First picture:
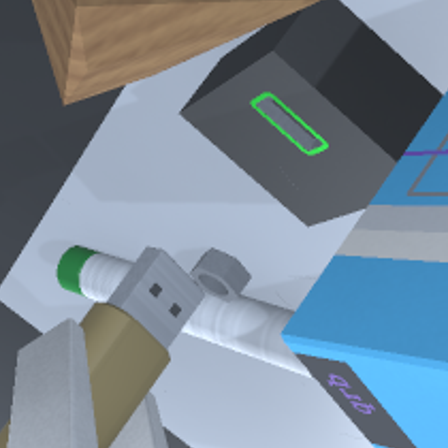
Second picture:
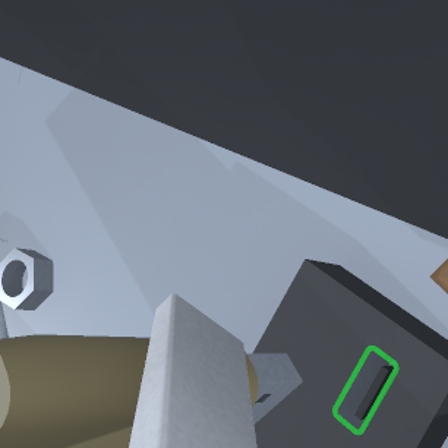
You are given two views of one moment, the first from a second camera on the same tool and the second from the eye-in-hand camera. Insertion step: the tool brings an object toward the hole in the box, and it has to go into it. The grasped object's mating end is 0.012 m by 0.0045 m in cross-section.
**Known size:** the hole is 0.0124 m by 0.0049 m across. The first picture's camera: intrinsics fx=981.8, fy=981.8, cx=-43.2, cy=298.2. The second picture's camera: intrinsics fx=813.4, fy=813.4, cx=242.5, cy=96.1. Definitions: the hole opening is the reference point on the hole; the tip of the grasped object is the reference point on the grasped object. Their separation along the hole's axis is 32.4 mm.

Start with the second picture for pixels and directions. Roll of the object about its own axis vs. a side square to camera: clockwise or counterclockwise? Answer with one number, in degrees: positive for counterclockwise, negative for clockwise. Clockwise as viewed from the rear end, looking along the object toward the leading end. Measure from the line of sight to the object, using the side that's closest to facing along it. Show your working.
Across its leading end, its midline runs from [257, 379] to [273, 408]
Square to the camera, that would run from [264, 376] to [266, 411]
So it's rolled about 31° counterclockwise
Answer: 31
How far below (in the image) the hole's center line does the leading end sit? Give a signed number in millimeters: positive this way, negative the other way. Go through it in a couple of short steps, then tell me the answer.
Leading end at [265, 393], hole at [365, 389]
Gap along the axis ≈ 32.4 mm
Pushed straight in, it lands at [362, 383]
Its miss has a component of 6.4 px up in the image
Scale that way ≈ 6.34 px/mm
Offset = 6.4 / 6.34 = 1.0 mm
Answer: -1.0
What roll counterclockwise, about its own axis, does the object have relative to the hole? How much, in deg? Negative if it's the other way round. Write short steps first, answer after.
Across its leading end, its midline runs from [257, 379] to [273, 408]
Matched to the hole, that would run from [254, 383] to [277, 404]
So it's rolled about 20° clockwise
Answer: -20
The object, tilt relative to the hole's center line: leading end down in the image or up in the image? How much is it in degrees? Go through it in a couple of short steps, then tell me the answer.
Leading end at [265, 393]
30 mm back along its center line: [109, 403]
If it were straight, that would be at [123, 408]
The difference has a component of 6.6 px up in the image
At about 9.97 px/mm, that's 6.6 / 9.97 = 0.7 mm
Its rear end leans asin(0.7 / 30) = 1° that way, so its leading end points down in the image
Answer: 1° down
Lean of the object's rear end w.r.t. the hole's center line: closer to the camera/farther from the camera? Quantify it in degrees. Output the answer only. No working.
4° farther
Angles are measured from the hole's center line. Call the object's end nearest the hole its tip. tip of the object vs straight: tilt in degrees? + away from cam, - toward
-4°
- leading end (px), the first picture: [176, 270]
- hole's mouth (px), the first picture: [289, 124]
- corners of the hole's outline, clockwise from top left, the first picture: [254, 104], [269, 95], [324, 144], [308, 151]
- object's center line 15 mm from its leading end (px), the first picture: [123, 344]
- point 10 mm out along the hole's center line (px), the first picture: [257, 168]
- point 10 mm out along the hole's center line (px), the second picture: [339, 392]
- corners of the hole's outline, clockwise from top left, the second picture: [371, 349], [394, 366], [358, 430], [336, 412]
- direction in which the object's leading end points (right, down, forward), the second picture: [0.58, 0.25, 0.78]
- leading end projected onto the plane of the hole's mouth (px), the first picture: [283, 123]
